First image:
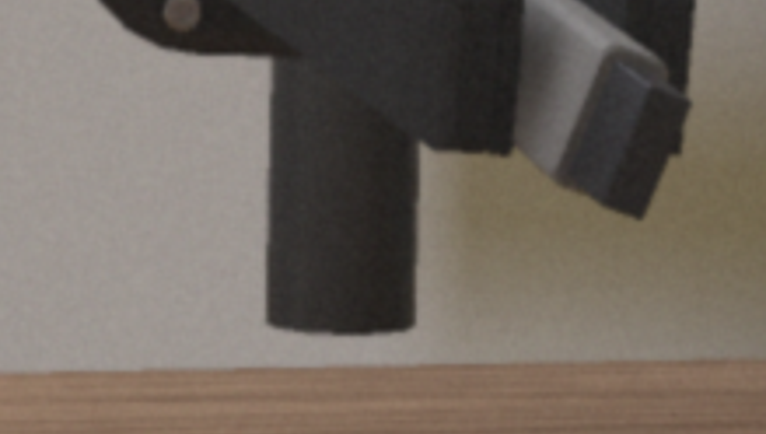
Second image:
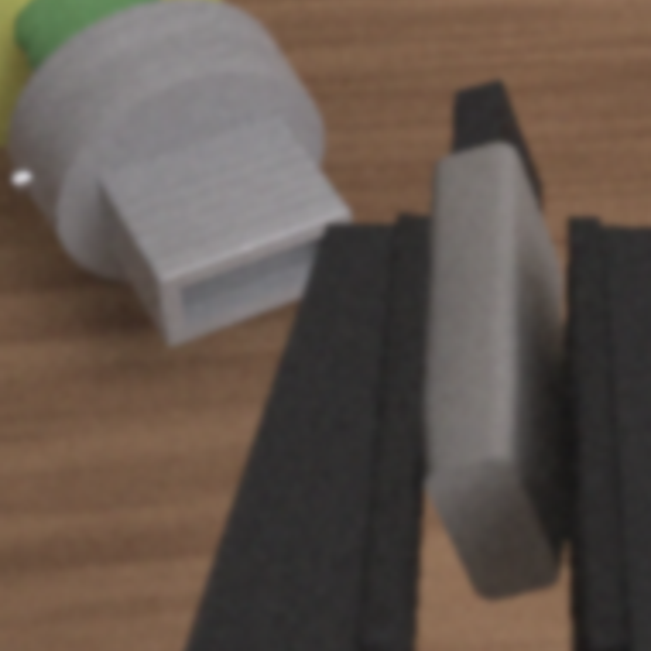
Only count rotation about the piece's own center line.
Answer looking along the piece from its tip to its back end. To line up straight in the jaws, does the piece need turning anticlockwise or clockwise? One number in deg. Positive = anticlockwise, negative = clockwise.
19

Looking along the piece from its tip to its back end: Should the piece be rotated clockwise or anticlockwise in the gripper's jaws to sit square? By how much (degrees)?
anticlockwise, 19°

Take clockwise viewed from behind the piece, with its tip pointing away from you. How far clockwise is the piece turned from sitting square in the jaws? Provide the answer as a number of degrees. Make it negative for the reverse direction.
-19

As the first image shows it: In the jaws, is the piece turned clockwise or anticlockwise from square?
clockwise
